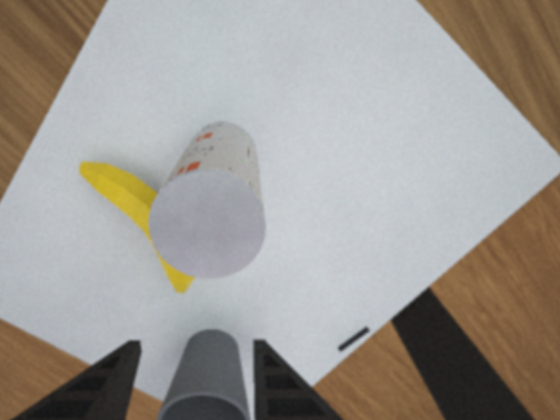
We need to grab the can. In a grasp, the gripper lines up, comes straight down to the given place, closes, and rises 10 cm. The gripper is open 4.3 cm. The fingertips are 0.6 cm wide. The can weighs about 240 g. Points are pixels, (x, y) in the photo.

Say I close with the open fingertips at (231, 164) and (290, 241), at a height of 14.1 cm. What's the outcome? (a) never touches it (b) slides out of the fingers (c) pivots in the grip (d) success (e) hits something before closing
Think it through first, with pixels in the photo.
Way in: clear.
Between the pads: nothing. They close 0.7 cm short of it.
Answer: a
